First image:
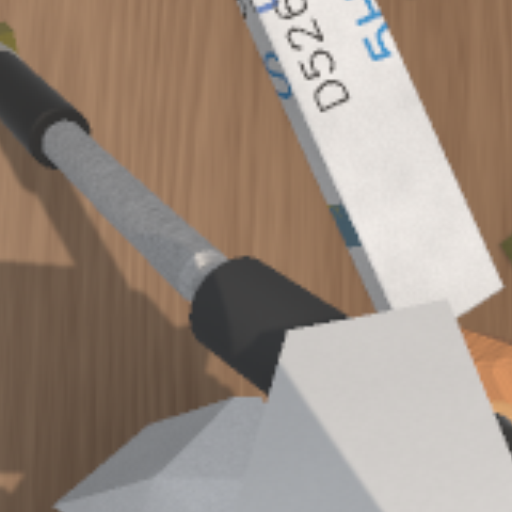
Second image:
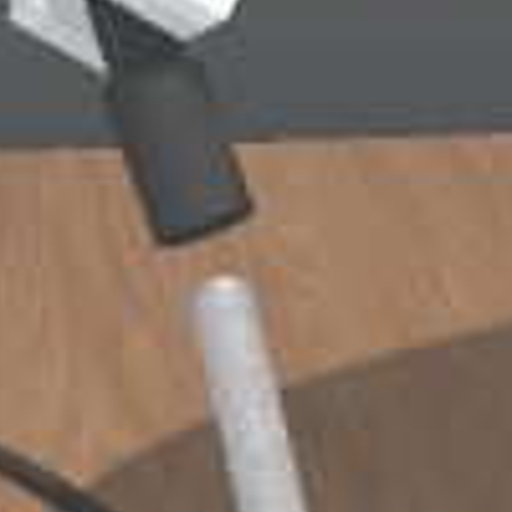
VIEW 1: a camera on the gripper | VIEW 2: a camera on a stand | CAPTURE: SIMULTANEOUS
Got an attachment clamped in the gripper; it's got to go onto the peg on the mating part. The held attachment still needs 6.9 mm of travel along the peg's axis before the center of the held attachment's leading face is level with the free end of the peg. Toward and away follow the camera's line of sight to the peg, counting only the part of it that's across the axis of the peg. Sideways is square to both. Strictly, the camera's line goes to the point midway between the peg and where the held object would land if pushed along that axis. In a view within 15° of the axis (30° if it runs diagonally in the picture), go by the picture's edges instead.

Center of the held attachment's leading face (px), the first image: (232, 302)
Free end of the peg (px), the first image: (209, 281)
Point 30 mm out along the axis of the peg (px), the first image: (325, 385)
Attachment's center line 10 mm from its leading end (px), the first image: (276, 334)
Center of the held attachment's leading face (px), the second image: (205, 230)
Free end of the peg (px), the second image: (217, 281)
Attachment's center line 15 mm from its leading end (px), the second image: (166, 121)
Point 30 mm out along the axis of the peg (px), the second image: (163, 58)
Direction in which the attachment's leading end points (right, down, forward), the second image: [0.34, 0.94, 0.01]
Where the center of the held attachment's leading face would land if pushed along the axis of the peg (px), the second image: (218, 281)
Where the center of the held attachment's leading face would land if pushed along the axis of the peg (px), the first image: (208, 281)
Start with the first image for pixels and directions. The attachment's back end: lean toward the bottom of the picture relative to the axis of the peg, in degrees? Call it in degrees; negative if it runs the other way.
-5
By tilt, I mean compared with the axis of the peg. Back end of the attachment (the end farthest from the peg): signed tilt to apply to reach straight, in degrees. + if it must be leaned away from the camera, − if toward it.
-4°
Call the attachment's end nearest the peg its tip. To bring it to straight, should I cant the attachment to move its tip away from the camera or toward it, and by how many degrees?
Tip away from the camera, 4°
